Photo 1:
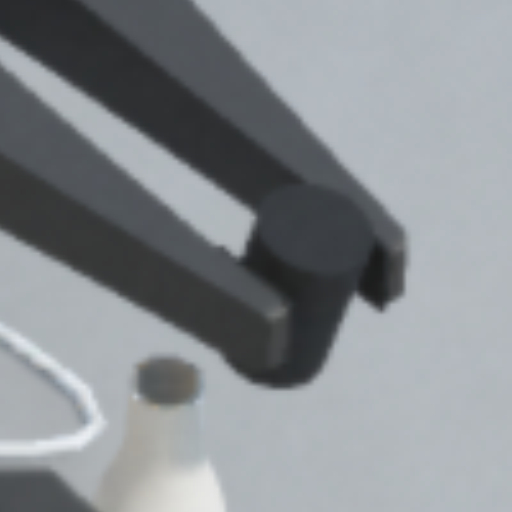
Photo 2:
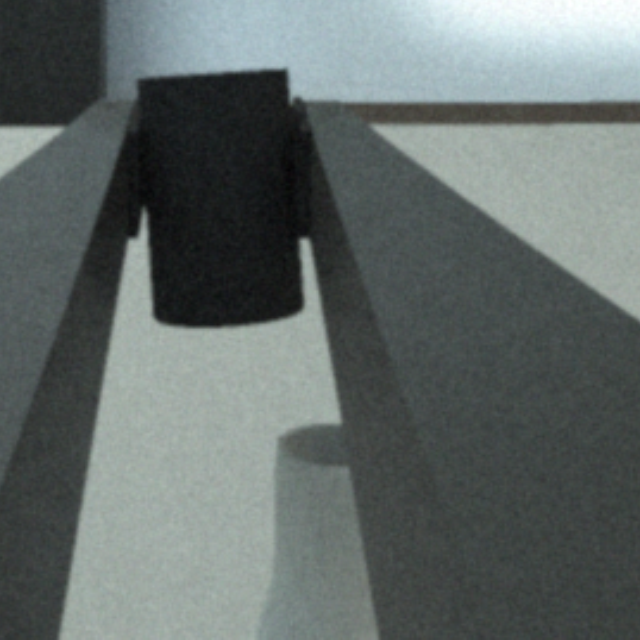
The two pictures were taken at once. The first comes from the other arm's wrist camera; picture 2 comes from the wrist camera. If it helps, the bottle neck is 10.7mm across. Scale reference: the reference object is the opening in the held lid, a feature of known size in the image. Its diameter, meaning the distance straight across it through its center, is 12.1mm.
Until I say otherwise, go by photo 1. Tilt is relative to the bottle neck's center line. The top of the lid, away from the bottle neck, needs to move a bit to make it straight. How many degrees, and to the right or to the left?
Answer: 9° to the left
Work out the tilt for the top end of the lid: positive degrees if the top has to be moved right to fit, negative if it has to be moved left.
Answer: -9°
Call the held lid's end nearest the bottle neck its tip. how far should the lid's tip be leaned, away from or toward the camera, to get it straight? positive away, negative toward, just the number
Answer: -4°
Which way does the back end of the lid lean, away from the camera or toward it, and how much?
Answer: Toward the camera, 4 degrees.
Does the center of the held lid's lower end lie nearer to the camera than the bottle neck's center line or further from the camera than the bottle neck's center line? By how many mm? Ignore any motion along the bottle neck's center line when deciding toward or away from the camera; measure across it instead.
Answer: 0 mm
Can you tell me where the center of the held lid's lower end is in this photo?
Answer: (270, 345)
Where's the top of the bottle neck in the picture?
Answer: (166, 382)
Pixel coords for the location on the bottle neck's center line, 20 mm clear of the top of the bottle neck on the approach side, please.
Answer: (173, 280)
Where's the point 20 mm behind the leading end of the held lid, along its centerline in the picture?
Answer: (307, 249)
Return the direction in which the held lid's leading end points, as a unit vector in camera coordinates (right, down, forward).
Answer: [-0.11, 0.60, 0.79]
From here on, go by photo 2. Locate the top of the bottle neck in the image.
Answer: (332, 445)
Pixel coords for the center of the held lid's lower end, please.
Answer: (229, 313)
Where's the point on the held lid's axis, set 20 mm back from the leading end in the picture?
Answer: (215, 115)
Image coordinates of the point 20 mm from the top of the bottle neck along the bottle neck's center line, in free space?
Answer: (336, 239)
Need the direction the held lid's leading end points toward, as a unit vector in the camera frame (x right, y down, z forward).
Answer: [0.07, 1.00, -0.01]
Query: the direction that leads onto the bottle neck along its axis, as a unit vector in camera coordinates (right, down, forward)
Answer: [-0.01, 0.99, 0.14]
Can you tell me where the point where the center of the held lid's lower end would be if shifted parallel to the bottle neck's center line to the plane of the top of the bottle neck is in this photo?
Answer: (228, 404)
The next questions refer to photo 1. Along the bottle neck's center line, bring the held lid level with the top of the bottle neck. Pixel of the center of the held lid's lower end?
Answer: (265, 393)
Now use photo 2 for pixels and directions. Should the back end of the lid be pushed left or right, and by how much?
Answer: Right, 5°
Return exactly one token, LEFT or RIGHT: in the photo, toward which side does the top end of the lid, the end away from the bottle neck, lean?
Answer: LEFT
